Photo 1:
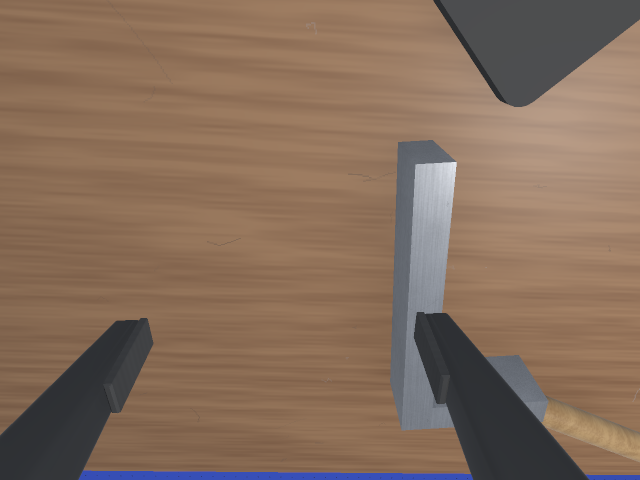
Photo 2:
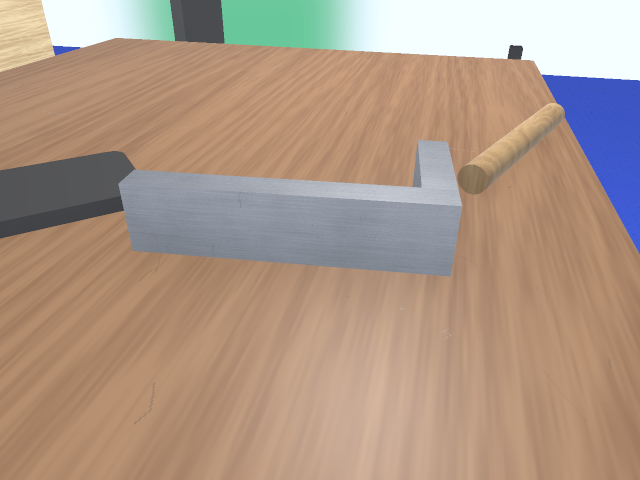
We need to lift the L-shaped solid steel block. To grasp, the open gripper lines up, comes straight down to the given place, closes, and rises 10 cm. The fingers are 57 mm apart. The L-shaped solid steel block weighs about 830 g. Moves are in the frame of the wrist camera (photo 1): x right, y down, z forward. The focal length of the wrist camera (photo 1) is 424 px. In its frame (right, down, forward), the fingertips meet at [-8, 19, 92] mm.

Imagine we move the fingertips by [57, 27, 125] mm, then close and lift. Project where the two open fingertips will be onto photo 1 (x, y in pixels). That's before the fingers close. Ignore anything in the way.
[359, 331] and [470, 329]

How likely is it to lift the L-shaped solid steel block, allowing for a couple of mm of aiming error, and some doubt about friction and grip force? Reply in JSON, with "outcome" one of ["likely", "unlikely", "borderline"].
{"outcome": "likely"}

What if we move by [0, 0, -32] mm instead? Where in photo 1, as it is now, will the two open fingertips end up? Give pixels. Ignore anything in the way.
[60, 378] and [464, 368]

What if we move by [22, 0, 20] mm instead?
[266, 313] and [481, 309]
